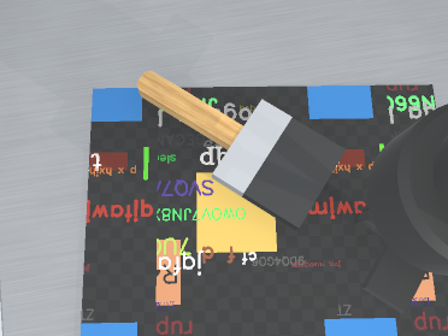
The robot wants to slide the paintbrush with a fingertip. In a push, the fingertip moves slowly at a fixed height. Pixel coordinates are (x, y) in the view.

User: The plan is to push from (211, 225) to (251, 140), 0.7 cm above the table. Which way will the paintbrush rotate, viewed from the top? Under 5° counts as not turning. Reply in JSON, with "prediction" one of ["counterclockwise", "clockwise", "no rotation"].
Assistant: {"prediction": "no rotation"}
